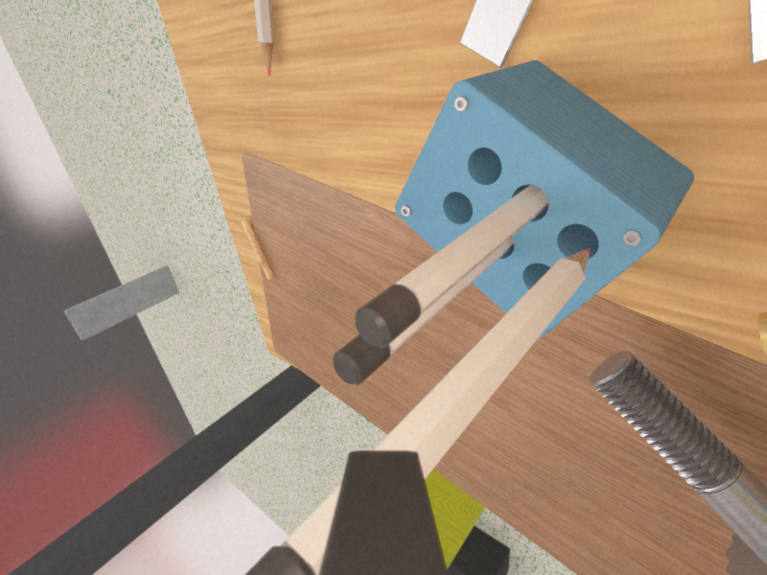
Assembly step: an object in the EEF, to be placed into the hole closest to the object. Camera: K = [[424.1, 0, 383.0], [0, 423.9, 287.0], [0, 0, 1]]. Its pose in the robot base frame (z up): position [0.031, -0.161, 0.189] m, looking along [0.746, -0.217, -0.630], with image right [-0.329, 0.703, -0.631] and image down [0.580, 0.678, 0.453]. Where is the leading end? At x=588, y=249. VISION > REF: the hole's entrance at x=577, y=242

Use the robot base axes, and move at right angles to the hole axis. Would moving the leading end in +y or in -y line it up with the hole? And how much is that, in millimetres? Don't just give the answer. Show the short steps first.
Move right ≈ -3.8 mm, along [-0.42, 0.91, 0.00]
Move down in the image ≈ 0.1 mm, along [0.91, 0.42, 0.00]
y: -3.8 × 0.91 + 0.1 × 0.42 = -3.4 mm
=> 3.4 mm -y
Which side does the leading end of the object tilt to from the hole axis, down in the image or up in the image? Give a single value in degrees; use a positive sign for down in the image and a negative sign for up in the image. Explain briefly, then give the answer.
Leading end at x=588, y=249
50 mm back along its center line: x=510, y=337
If it were straight, that would be at x=509, y=346
The difference has a component of 8.5 px up in the image
At about 3.72 px/mm, that's 8.5 / 3.72 = 2.3 mm
Its back end leans asin(2.3 / 50) = 3° that way, so its leading end points down in the image
=> 3
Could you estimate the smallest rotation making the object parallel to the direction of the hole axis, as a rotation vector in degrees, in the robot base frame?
[-1, 2, 0]
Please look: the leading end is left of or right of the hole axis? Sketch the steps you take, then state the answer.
Leading end at x=588, y=249, hole at x=577, y=242
Gap along the axis ≈ 2.1 mm
Pushed straight in, it lands at x=591, y=246
Its miss has a component of 14.3 px right
Scale that way ≈ 3.75 px/mm
Offset = 14.3 / 3.75 = 3.8 mm
=> right
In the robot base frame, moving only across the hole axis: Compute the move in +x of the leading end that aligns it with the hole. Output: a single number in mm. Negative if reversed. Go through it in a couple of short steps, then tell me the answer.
Move right ≈ -3.8 mm, along [-0.42, 0.91, 0.00]
Move down in the image ≈ 0.1 mm, along [0.91, 0.42, 0.00]
x: -3.8 × -0.42 + 0.1 × 0.91 = 1.7 mm
=> 1.7
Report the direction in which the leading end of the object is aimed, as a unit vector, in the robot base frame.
[0.04, 0.02, -1.00]
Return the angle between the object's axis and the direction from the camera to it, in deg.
26
